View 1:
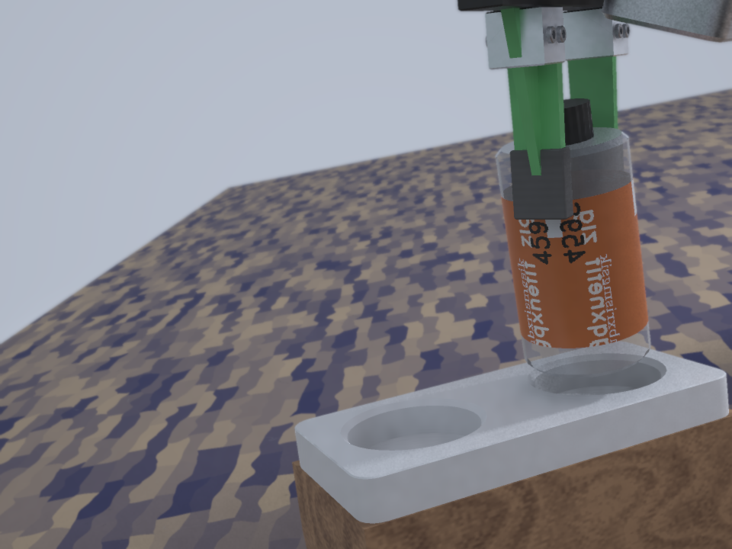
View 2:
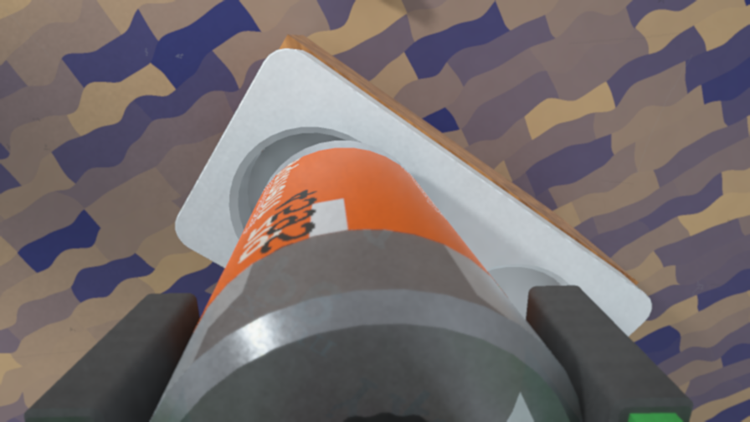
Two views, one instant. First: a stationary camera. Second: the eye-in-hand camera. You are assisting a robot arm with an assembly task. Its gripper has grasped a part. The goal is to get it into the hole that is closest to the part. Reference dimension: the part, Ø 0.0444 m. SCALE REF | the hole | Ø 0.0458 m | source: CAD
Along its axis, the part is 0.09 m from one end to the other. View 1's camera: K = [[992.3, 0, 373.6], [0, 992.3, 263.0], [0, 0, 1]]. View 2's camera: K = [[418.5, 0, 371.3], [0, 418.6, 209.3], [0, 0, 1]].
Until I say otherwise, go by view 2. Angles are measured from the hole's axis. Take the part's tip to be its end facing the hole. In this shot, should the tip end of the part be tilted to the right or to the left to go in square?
It should be tilted to the right.

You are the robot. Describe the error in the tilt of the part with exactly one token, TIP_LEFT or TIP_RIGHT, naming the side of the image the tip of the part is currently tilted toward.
TIP_LEFT

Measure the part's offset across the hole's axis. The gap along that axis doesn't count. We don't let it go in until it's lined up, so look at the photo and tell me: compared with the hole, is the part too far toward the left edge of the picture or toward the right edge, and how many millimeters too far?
Toward the right edge, 8.3 mm

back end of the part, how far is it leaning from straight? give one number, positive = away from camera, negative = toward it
-3°

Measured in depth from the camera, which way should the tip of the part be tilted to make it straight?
Toward the camera

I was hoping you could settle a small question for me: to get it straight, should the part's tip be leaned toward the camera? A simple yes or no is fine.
Yes

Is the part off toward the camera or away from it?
toward

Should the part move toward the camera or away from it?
away
